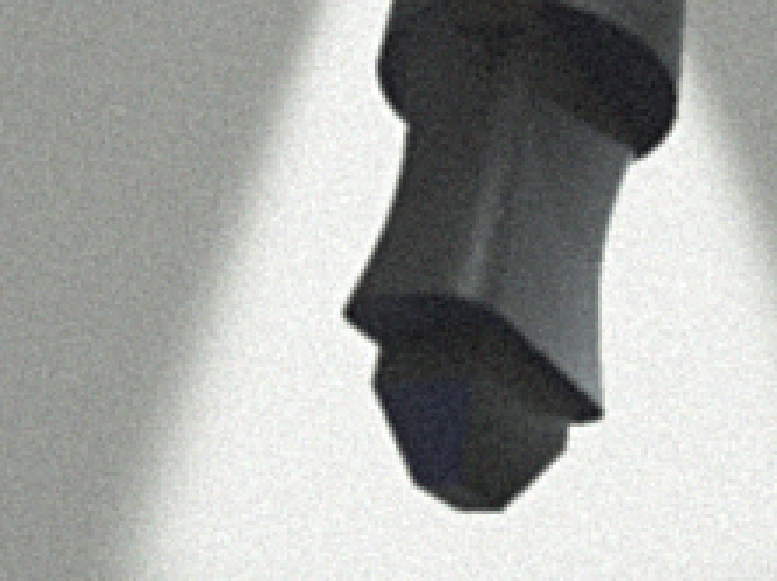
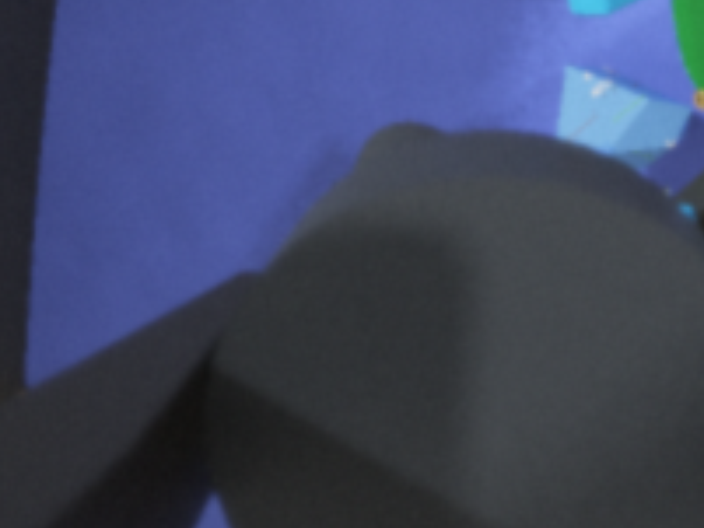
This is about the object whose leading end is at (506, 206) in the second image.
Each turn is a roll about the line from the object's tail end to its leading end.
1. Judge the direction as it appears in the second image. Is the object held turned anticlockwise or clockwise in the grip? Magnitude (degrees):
17.9 degrees clockwise

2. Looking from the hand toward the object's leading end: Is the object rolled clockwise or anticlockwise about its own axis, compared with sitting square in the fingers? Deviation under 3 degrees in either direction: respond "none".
clockwise
